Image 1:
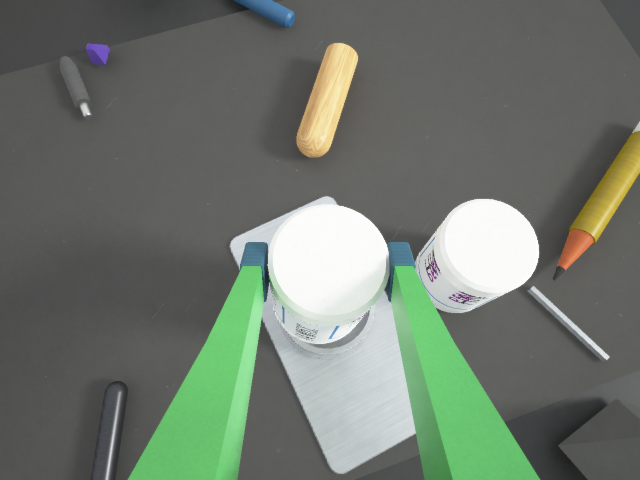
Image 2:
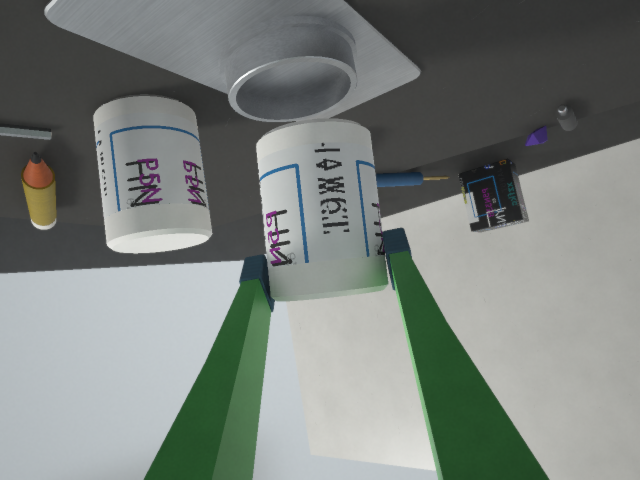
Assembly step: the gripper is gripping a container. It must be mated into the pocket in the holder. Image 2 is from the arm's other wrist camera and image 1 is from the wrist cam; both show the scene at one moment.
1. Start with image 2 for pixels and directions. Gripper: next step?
Tilt the container's rear end 4 deg to the right and 3 deg nearer to the camera, pivoting on its leading end. Move the container 5 mm to the left and 1 mm further from the camera. Then push it straight in.
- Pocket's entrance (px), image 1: (326, 304)
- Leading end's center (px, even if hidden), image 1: (318, 298)
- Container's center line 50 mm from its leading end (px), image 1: (326, 269)
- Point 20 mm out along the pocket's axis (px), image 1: (327, 297)
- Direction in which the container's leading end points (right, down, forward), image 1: [-0.07, 0.35, 0.93]
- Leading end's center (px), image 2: (313, 137)
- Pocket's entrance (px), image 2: (293, 94)
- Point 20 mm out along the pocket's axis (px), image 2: (301, 139)
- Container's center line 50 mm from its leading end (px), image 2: (326, 258)
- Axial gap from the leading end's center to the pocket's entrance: 21 mm
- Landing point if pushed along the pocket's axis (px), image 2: (304, 91)
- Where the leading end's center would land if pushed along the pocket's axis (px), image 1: (318, 304)
